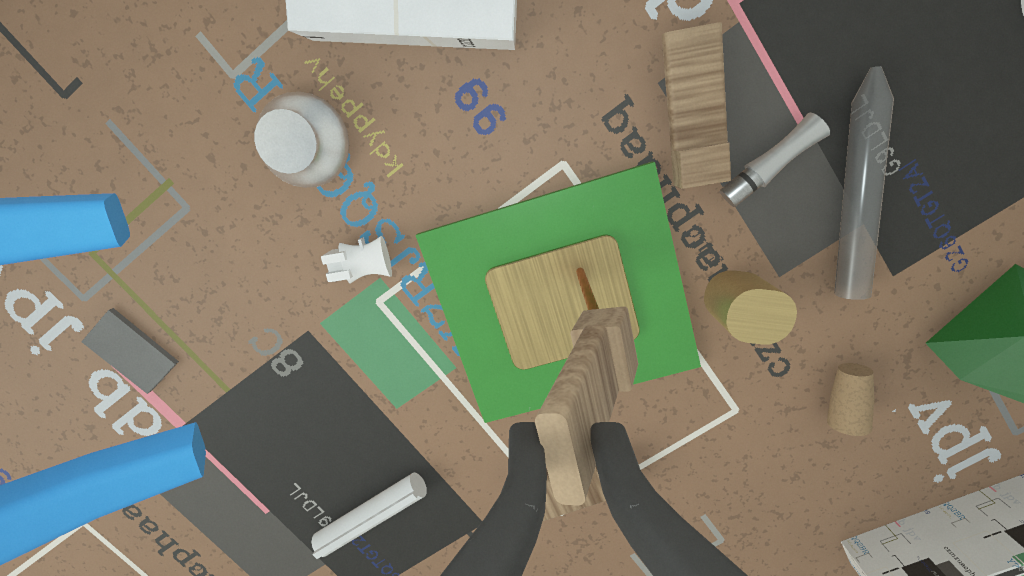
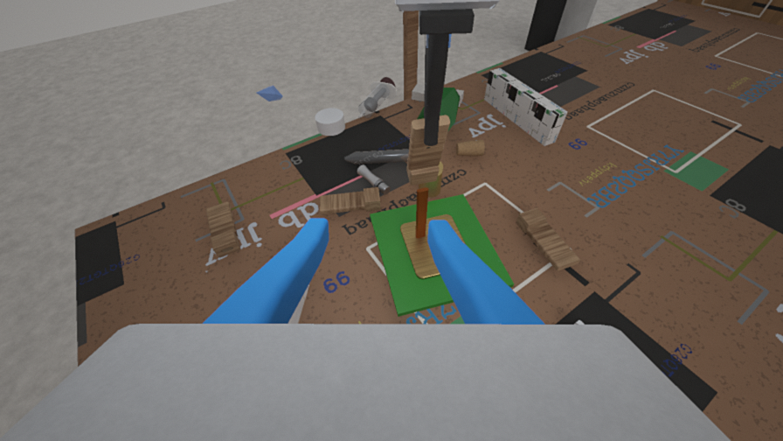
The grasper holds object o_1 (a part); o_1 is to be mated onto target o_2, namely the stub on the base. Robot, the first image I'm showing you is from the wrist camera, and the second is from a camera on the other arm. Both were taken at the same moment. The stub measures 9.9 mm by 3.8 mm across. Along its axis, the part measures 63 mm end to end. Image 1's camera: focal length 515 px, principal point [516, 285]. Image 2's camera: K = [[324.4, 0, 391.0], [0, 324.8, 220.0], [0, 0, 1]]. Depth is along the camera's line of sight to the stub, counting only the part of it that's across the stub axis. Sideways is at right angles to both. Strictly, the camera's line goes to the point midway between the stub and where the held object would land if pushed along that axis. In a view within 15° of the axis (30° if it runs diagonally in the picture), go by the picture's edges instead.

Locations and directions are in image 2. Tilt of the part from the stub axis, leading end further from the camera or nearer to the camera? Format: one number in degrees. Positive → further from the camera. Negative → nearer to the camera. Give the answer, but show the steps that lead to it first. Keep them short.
Leading end at [421, 175]
30 mm back along its center line: [425, 153]
If it were straight, that would be at [422, 143]
The difference has a component of 8.0 px nearer to the camera
At about 0.87 px/mm, that's 8.0 / 0.87 = 9.2 mm
Its rear end leans asin(9.2 / 30) = 18° that way, so its leading end points further from the camera
Answer: 18

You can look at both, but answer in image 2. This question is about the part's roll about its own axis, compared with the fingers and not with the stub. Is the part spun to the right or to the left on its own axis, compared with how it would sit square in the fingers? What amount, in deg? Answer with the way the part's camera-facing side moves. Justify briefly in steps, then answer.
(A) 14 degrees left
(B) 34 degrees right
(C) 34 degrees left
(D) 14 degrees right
Across its leading end, its midline runs from [408, 177] to [434, 172]
Square in the fingers, that would run from [408, 174] to [434, 175]
So it's rolled about 14° to the right
Answer: D

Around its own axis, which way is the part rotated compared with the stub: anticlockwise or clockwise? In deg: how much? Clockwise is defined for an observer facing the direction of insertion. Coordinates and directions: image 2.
4 degrees clockwise

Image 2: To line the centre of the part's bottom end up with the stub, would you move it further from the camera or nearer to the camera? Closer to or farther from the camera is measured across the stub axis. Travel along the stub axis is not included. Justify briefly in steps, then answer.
Image 2: leading end at [421, 175], stub at [422, 189]
Image 1: leading end at [610, 338], stub at [599, 326]
Let g be the gap along the axis, d the offset away from image 2's camera, and s the offset to the right in image 2
s ≈ -1.5 mm
In image 2 it looks 11.5 mm out along the axis: 0.72 g + 0.7 d = 11.5
In image 1 it looks 2.0 mm across the axis (right is positive): 0.92 d - 0.39 s = 2.0
Solving: g = 14.5 mm, d = 1.5 mm
Answer: nearer

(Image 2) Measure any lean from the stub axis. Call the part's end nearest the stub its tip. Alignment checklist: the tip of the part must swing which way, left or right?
right

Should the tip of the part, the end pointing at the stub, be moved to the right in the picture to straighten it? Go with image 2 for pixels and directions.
Yes

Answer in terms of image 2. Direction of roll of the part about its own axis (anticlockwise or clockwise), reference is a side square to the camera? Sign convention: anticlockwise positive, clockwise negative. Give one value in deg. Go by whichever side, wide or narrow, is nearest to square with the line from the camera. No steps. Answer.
22
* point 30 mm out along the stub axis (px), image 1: [612, 363]
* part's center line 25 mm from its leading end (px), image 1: [595, 375]
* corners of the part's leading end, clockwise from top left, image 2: [406, 169], [432, 164], [436, 181], [410, 185]
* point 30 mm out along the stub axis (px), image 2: [424, 161]
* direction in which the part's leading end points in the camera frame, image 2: [-0.01, 0.38, 0.93]
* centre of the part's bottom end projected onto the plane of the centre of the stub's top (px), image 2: [420, 188]
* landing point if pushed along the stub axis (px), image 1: [604, 322]
